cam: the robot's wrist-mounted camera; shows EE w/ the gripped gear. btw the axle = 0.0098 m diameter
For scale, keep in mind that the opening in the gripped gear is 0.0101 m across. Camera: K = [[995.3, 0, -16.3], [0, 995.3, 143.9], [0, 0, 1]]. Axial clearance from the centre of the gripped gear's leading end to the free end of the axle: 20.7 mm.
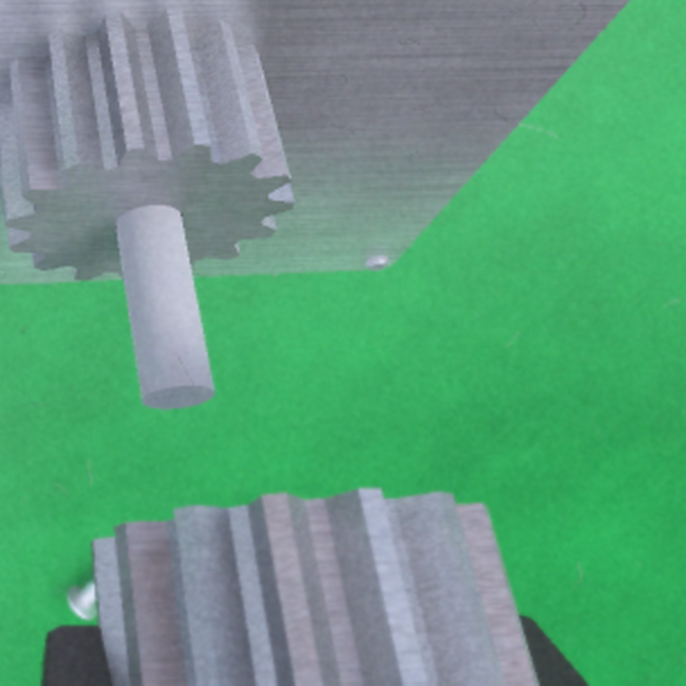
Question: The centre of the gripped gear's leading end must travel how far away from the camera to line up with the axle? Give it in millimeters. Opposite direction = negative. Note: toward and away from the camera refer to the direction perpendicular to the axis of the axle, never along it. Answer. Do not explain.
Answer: +12.1
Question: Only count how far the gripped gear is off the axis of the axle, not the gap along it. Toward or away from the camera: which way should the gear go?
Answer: Away from the camera
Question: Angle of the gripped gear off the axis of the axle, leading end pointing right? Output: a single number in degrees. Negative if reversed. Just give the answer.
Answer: +2
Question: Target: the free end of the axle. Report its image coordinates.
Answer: (178, 397)
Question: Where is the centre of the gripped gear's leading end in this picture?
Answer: (282, 535)
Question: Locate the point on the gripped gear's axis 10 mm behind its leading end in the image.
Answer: (300, 633)
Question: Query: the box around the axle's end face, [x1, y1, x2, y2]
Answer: [142, 385, 214, 409]
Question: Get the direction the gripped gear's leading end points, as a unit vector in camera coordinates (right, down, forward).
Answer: [-0.04, -0.85, 0.53]
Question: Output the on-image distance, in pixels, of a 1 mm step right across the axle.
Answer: 7.5
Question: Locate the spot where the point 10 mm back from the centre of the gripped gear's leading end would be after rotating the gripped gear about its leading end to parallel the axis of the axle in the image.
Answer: (302, 633)
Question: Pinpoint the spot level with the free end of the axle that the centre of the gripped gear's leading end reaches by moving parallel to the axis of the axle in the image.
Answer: (244, 358)
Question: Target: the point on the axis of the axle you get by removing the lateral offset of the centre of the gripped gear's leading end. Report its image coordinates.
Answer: (206, 561)
